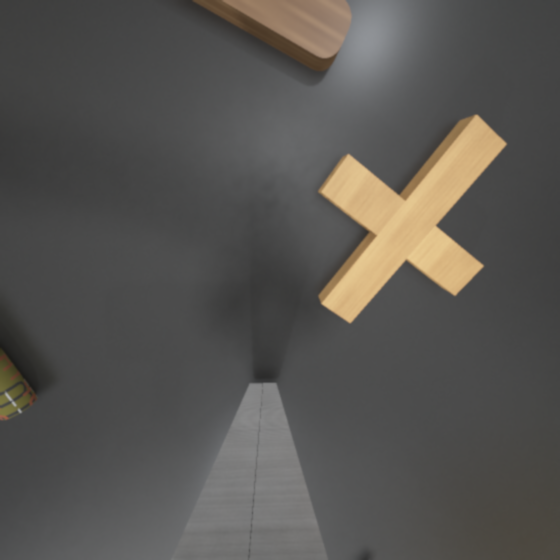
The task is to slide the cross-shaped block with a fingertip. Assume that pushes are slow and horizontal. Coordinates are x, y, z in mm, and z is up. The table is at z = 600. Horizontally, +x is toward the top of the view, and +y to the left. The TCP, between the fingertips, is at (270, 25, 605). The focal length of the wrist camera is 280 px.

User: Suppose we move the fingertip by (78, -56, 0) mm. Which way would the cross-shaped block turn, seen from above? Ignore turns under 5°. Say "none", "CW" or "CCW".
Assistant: none

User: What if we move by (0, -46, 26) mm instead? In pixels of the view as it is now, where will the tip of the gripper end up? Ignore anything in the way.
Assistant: (360, 428)

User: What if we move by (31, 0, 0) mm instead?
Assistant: (262, 341)

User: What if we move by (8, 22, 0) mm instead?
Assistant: (222, 379)

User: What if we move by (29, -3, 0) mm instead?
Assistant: (268, 344)
